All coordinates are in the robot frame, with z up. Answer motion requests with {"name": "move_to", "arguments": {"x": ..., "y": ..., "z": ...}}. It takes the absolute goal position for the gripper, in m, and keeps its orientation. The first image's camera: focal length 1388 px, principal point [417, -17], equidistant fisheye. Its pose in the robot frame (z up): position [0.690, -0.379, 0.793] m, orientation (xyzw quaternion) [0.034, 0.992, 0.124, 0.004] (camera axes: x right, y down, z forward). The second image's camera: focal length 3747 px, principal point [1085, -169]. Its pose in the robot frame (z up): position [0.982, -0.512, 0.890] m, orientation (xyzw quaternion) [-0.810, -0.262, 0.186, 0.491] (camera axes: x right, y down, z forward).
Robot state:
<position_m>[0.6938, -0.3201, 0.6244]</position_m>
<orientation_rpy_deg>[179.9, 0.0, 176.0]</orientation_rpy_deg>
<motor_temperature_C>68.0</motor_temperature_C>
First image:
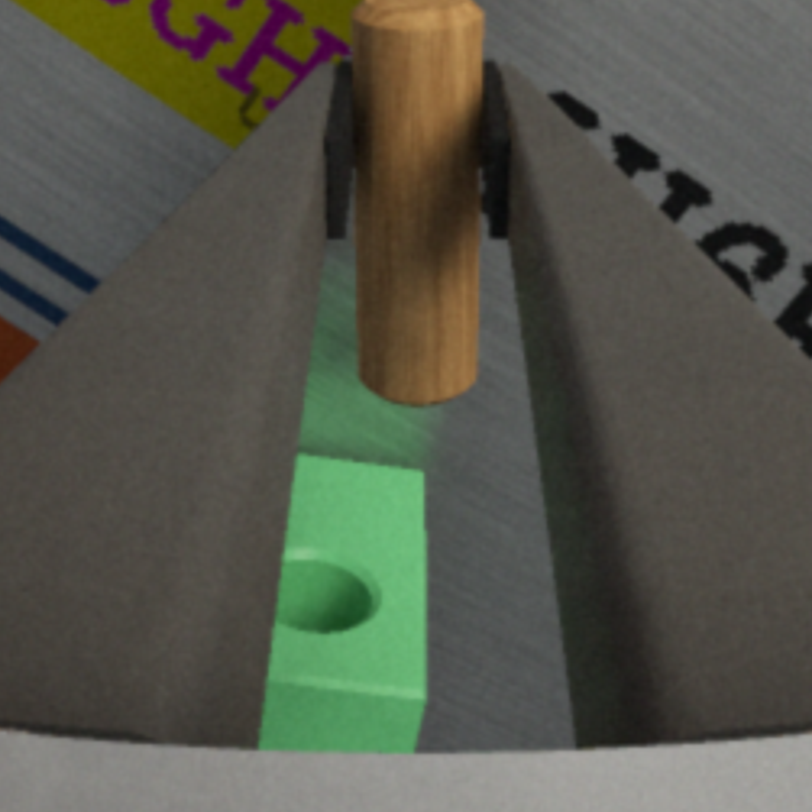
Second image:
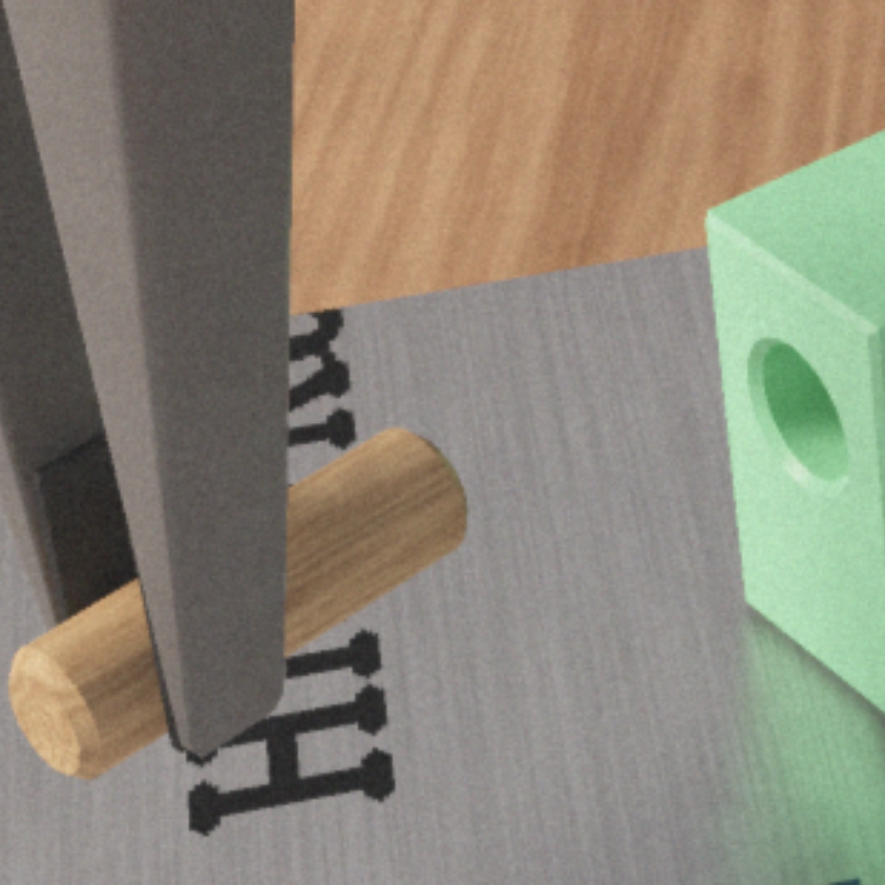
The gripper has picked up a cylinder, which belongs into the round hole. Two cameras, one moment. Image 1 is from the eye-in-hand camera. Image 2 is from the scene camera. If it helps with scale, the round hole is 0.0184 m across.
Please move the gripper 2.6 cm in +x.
{"name": "move_to", "arguments": {"x": 0.7198, "y": -0.3201, "z": 0.6244}}
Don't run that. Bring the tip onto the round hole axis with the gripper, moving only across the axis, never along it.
{"name": "move_to", "arguments": {"x": 0.7025, "y": -0.3221, "z": 0.6162}}
